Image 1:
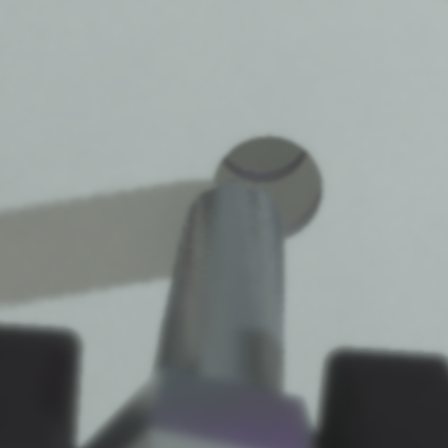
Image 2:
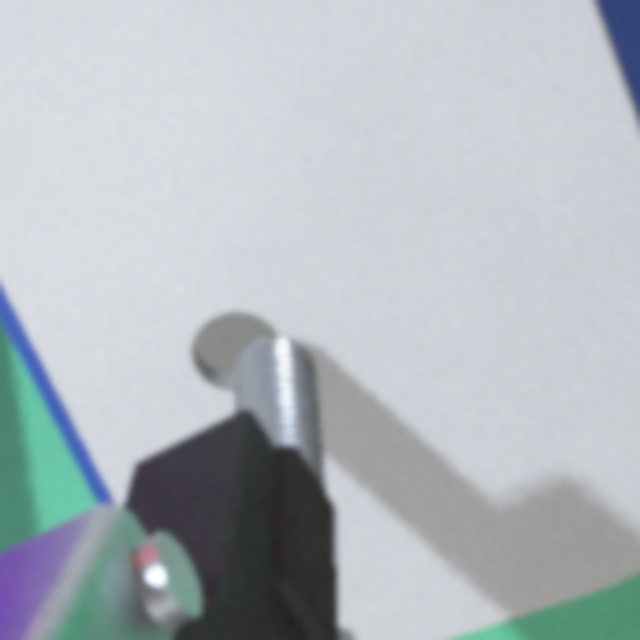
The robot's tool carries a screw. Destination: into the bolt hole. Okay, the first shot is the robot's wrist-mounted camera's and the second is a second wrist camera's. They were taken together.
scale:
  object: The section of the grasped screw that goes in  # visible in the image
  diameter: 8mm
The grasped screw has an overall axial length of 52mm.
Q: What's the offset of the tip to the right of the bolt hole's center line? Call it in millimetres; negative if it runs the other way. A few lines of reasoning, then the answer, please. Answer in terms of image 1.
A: Tip at [233, 228], bolt hole at [267, 189]
Gap along the axis ≈ 2.0 mm
Pushed straight in, it lands at [233, 220]
Its miss has a component of 35.2 px left
Scale that way ≈ 12.66 px/mm
Offset = 35.2 / 12.66 = 2.8 mm
Answer: -2.8
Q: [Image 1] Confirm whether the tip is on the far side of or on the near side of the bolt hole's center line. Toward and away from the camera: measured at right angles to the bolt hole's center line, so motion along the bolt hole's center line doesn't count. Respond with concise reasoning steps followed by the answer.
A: Image 1: tip at [233, 228], bolt hole at [267, 189]
Image 2: tip at [275, 369], bolt hole at [237, 352]
Let g be the gap along the axis, d the offset away from image 1's camera, and s the offset to the right in image 1
s ≈ -2.8 mm
In image 1 it looks 2.8 mm out along the axis: 0.29 g + 0.96 d + 0.04 s = 2.8
In image 2 it looks 1.5 mm out along the axis: 0.49 g - 0.56 d - 0.67 s = 1.5
Solving: g = 2.0 mm, d = 2.4 mm
Answer: far side
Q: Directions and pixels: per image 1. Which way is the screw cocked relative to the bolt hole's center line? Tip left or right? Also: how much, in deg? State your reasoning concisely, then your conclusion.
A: Tip at [233, 228]
30 mm back along its center line: [217, 383]
If it were straight, that would be at [236, 384]
The difference has a component of 18.8 px left
At about 16.79 px/mm, that's 18.8 / 16.79 = 1.1 mm
Its rear end leans asin(1.1 / 30) = 2° that way, so its tip points right
Answer: 2° right
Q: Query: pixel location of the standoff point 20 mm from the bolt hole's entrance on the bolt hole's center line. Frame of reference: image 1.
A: [275, 276]
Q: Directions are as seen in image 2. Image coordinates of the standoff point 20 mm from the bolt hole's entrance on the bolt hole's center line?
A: [233, 469]
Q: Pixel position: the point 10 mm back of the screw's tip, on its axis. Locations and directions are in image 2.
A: [277, 429]
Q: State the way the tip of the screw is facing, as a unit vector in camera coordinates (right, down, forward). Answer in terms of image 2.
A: [-0.01, -0.39, 0.92]
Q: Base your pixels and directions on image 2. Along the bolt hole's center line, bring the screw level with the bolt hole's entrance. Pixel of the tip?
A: [274, 359]
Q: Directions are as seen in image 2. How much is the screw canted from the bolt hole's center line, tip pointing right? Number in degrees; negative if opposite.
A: -1
